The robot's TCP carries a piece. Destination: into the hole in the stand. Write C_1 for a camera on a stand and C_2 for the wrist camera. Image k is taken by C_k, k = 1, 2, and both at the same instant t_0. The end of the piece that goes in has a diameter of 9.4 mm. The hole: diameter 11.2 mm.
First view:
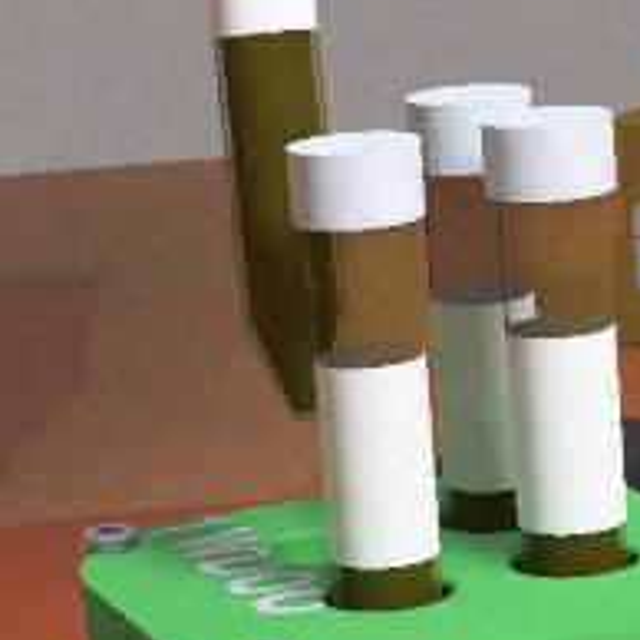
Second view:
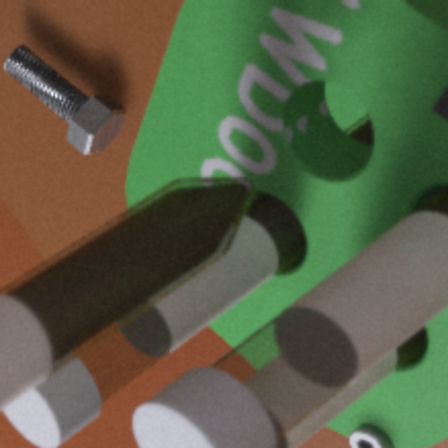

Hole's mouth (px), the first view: [318, 546]
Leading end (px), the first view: [307, 420]
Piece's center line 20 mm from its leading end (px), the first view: [282, 197]
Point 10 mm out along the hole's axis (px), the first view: [309, 439]
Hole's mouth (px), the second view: [324, 131]
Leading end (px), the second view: [245, 187]
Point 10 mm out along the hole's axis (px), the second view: [257, 180]
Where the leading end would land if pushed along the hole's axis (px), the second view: [324, 131]
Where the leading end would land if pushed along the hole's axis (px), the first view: [317, 546]
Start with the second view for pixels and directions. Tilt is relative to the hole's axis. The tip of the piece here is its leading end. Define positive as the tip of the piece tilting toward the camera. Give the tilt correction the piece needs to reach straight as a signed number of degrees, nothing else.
10
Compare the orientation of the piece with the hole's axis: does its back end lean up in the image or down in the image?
Up
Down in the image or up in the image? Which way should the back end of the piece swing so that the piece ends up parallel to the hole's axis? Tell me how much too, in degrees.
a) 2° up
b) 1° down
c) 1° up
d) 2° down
d
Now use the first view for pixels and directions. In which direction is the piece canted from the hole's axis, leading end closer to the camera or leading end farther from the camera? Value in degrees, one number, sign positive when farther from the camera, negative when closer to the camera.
-10
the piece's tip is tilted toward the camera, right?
yes
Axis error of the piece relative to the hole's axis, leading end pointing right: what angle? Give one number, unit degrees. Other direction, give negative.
2
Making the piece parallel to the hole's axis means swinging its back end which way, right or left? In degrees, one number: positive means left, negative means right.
-2
